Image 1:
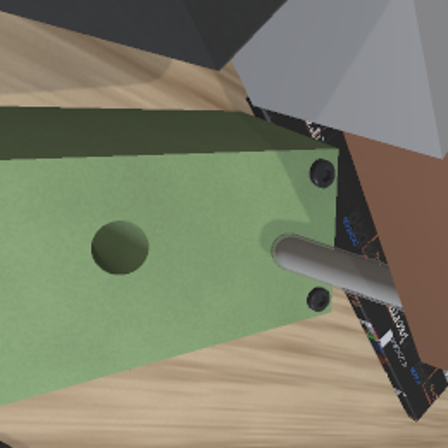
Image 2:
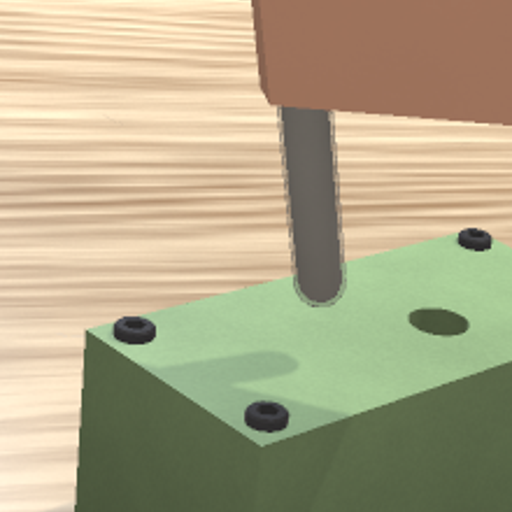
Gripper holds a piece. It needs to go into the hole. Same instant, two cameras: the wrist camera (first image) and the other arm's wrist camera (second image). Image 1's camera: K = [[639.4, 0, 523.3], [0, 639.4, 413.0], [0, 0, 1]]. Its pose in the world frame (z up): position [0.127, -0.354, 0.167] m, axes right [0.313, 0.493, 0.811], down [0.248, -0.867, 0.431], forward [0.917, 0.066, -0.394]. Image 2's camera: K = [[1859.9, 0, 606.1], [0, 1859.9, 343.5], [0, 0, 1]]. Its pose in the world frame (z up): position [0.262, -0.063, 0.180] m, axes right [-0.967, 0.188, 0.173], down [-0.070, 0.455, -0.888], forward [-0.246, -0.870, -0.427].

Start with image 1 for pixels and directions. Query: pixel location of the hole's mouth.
(121, 248)
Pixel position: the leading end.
(275, 247)
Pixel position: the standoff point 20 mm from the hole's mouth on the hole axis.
(181, 283)
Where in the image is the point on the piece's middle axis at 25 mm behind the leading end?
(372, 280)
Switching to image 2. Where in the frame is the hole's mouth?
(438, 321)
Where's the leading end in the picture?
(321, 302)
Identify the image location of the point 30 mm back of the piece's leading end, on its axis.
(307, 143)
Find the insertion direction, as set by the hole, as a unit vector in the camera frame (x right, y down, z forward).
[-0.17, 0.89, 0.43]
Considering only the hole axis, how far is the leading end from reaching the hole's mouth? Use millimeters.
10.1 mm
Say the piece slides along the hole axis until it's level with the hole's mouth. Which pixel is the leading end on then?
(315, 357)
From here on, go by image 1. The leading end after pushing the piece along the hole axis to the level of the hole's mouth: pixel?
(247, 233)
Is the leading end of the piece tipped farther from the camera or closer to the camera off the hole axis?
closer
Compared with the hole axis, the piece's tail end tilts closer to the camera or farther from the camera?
farther
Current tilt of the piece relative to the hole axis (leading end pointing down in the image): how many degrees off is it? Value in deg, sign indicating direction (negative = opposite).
7.8
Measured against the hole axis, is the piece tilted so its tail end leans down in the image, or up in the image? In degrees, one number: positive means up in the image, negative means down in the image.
7.8
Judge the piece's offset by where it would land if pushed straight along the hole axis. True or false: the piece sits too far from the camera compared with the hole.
True
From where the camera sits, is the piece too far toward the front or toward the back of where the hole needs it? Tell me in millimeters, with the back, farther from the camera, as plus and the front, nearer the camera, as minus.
+23.6 mm
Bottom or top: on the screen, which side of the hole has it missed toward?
top
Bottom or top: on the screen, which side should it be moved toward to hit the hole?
bottom
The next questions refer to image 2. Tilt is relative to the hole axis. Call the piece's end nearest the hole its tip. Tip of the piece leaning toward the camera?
No
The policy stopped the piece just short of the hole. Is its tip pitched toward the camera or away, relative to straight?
Its tip is pitched away from the camera.
